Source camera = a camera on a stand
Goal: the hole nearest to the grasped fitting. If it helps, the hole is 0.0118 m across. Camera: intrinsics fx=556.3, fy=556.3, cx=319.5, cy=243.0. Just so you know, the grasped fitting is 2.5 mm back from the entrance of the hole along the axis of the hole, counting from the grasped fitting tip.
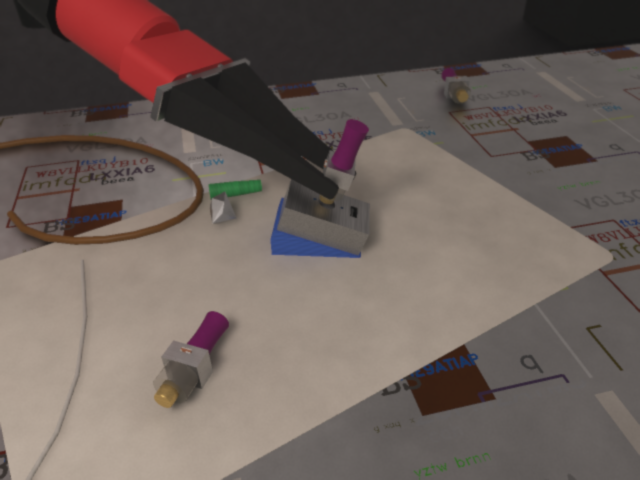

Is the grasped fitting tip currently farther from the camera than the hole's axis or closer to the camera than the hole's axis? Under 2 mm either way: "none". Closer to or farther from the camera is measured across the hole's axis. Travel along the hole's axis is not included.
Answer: none

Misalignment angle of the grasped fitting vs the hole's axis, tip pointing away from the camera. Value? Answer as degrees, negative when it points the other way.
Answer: 0

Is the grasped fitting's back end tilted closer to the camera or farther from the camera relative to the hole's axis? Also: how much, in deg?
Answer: 0 degrees

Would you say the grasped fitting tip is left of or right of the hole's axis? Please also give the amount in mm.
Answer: left, 1.4 mm
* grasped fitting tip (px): (326, 199)
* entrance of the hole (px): (327, 203)
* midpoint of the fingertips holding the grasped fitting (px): (344, 186)
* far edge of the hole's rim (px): (328, 198)
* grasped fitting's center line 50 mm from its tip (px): (352, 139)
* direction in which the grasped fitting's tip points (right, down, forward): [-0.32, 0.72, 0.62]
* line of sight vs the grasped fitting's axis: 56 degrees
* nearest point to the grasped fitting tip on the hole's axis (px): (328, 200)
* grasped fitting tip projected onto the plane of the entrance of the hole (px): (325, 202)
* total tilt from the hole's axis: 0 degrees
